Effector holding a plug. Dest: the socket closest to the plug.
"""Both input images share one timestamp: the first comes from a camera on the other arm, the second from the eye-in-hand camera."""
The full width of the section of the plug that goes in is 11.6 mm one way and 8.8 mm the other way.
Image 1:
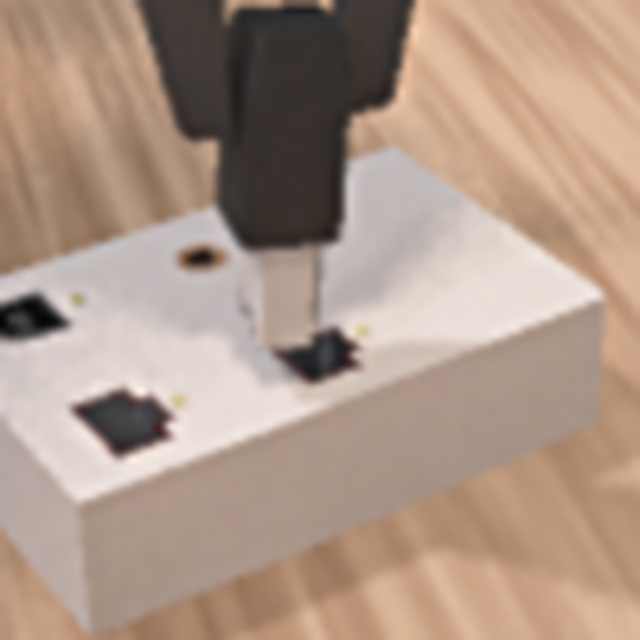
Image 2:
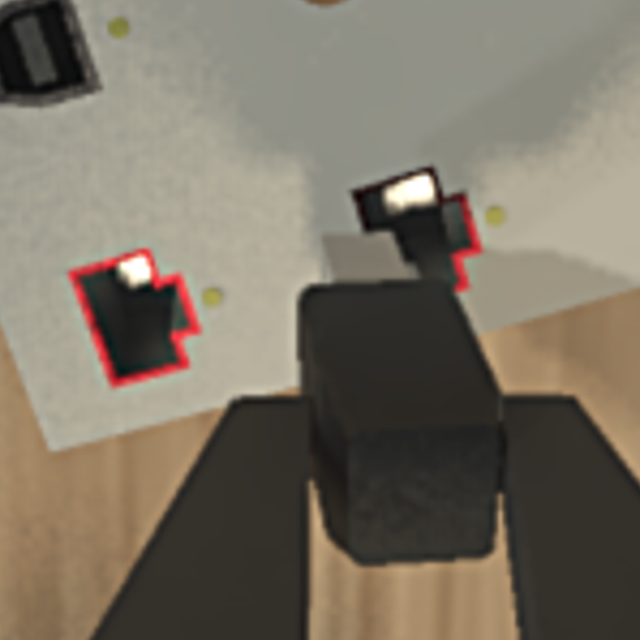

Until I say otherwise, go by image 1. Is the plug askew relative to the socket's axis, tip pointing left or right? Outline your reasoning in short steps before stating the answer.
Tip at (272, 326)
30 mm back along its center line: (283, 117)
If it were straight, that would be at (266, 123)
The difference has a component of 16.9 px right
At about 8.12 px/mm, that's 16.9 / 8.12 = 2.1 mm
Its tail end leans asin(2.1 / 30) = 4° that way, so its tip points left
Final answer: Left
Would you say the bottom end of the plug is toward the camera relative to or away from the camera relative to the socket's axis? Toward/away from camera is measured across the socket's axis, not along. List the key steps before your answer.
Image 1: tip at (272, 326), socket at (309, 352)
Image 2: tip at (355, 291), socket at (410, 240)
Let g be the gap along the axis, d the offset away from image 1's camera, and s the offset to the right in image 1
s ≈ -4.8 mm
In image 1 it looks 3.5 mm out along the axis: 0.82 g + 0.57 d + 0.01 s = 3.5
In image 2 it looks 3.9 mm out along the axis: 0.38 g - 0.84 d + 0.39 s = 3.9
Solving: g = 6.9 mm, d = -3.7 mm
Final answer: Toward
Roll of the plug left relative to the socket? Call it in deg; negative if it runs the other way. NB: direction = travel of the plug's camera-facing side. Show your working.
Across its tip, its midline runs from (239, 329) to (304, 323)
Matched to the socket, that would run from (243, 334) to (300, 318)
So it's rolled about 17° left
Final answer: 17
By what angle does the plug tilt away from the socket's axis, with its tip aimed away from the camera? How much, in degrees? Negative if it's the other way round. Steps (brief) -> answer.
If it were straight, the plug would be seen about 56° from end-on
It's seen about 59° from end-on
Its tail end leans 59 - 56 = 3° away from the camera, so its tip points toward the camera
Final answer: -3
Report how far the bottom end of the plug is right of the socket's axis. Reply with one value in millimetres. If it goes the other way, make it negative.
-4.8
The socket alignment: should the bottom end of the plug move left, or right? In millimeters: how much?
Right, 4.8 mm
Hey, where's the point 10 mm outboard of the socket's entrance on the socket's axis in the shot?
(308, 289)
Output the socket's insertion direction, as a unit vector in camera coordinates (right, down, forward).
[0.03, 0.88, 0.47]
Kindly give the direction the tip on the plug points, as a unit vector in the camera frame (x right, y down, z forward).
[-0.04, 0.91, 0.42]
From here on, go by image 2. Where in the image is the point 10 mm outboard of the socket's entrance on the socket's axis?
(417, 280)
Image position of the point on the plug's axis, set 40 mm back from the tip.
(417, 478)
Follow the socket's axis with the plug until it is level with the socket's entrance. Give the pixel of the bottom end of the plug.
(352, 263)
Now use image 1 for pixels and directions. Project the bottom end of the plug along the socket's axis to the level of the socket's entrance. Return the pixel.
(273, 369)
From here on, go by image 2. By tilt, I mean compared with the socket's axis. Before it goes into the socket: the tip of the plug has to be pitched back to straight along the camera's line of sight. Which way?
Toward the lens
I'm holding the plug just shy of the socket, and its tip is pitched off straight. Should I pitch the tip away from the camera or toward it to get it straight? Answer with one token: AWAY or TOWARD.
TOWARD
